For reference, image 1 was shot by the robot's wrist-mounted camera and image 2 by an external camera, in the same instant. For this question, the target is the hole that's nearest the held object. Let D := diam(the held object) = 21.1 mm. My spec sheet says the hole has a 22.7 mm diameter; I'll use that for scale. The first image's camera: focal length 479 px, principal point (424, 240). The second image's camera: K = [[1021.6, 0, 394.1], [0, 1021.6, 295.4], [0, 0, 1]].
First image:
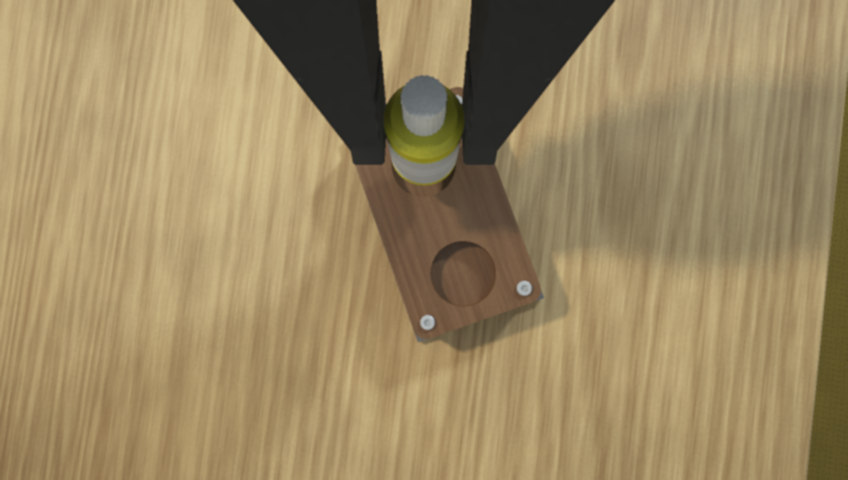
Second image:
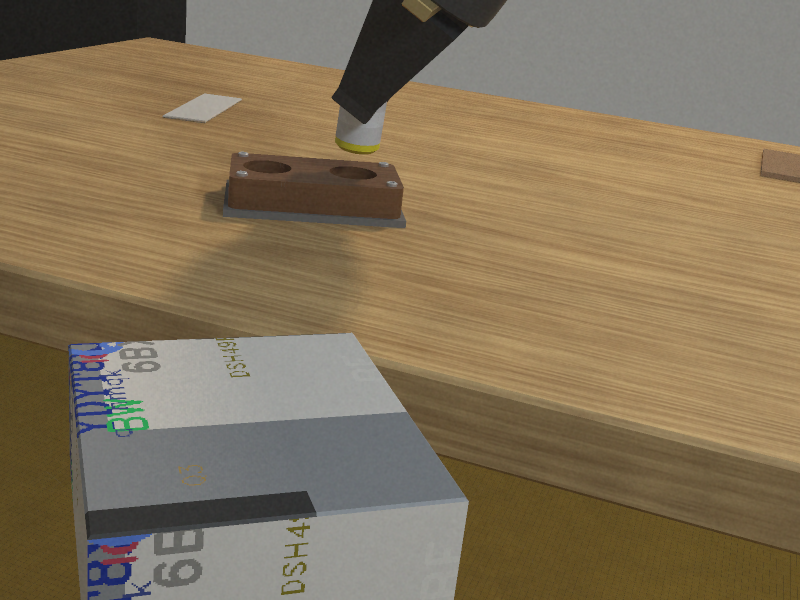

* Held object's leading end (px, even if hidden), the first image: (424, 155)
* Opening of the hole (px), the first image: (423, 164)
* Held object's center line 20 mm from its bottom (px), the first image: (424, 134)
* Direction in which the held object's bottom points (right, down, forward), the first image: [0.00, 0.12, 0.99]
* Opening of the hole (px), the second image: (353, 172)
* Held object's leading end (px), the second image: (356, 148)
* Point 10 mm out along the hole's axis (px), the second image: (355, 152)
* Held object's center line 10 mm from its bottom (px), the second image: (359, 127)
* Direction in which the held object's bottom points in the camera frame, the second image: [-0.17, 0.89, 0.43]
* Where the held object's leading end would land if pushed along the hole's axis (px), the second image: (354, 173)
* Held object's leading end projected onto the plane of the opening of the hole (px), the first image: (426, 162)

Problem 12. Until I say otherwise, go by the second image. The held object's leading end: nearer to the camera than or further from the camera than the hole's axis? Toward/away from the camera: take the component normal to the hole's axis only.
Nearer

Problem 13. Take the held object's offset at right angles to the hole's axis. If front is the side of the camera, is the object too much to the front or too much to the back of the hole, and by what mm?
Too much to the front, 1 mm.

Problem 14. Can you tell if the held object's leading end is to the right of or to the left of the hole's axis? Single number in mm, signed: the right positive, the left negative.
0

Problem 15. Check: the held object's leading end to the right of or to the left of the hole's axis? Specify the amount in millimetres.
0 mm

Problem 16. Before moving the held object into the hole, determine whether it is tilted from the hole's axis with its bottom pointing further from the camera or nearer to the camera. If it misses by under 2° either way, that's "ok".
Further

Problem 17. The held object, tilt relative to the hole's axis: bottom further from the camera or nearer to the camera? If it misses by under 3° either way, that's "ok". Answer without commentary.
Further

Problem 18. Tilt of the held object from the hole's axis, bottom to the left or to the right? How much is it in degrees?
4° left
